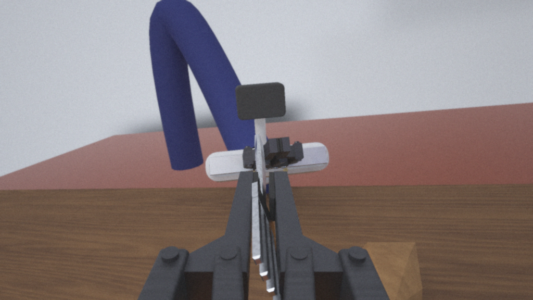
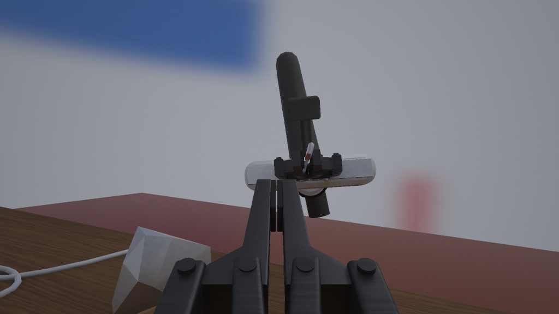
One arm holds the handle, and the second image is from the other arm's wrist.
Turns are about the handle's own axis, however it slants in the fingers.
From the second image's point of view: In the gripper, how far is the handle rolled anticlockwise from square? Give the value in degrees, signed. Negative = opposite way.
-19
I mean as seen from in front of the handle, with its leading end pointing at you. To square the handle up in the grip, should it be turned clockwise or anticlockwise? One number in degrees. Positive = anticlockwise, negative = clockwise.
19
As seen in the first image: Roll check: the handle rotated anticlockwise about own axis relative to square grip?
Yes
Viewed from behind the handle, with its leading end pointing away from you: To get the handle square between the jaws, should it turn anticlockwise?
No
